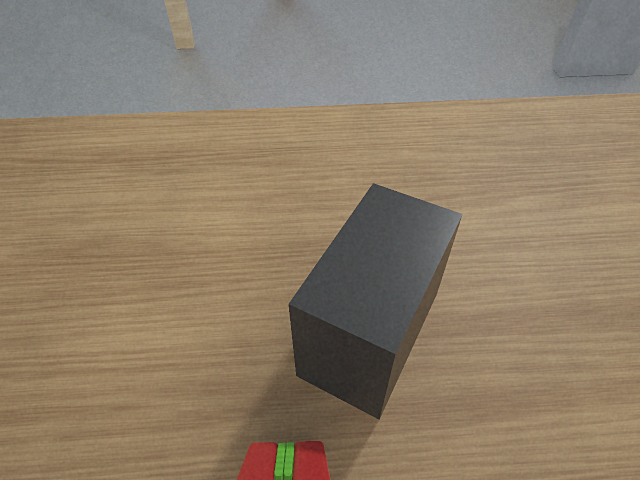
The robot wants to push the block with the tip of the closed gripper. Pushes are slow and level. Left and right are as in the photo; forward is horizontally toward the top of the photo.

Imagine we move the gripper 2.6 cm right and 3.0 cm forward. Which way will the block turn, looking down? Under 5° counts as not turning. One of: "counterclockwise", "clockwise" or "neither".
counterclockwise

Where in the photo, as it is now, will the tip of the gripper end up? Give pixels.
(367, 372)
